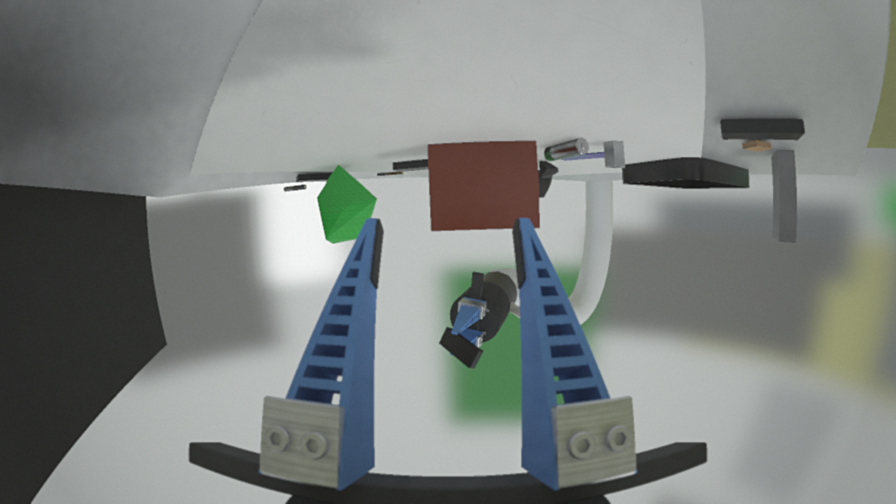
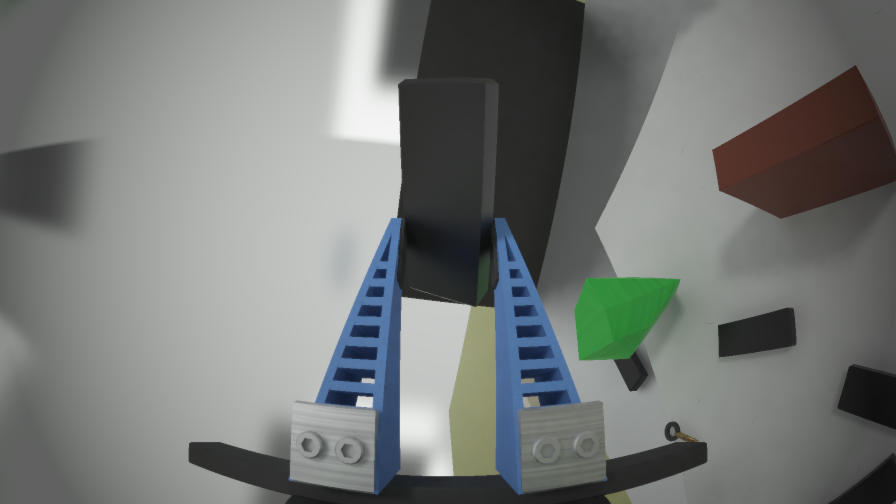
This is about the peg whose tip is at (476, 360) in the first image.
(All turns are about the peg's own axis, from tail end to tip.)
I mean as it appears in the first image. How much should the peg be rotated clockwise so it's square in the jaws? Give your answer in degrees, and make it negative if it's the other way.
-26
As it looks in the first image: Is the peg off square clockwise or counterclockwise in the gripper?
clockwise
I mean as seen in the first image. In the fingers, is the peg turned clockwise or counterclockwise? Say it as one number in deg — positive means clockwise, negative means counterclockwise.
26
